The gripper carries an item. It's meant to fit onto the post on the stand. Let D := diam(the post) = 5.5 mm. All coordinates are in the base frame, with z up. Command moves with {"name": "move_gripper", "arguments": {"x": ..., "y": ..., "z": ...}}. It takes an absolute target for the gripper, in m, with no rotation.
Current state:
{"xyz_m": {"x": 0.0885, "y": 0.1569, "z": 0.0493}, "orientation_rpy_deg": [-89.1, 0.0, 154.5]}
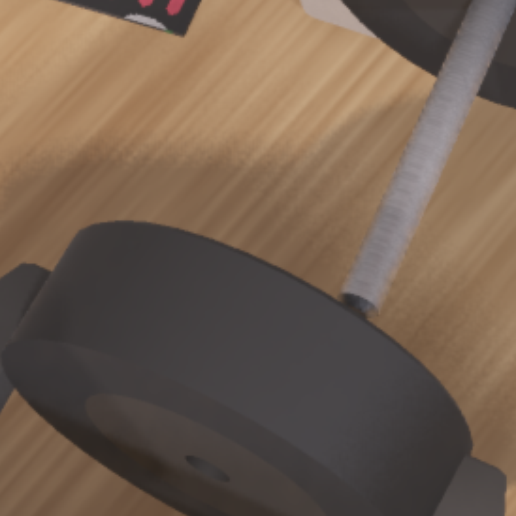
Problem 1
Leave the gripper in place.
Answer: {"name": "move_gripper", "arguments": {"x": 0.0885, "y": 0.1569, "z": 0.0493}}
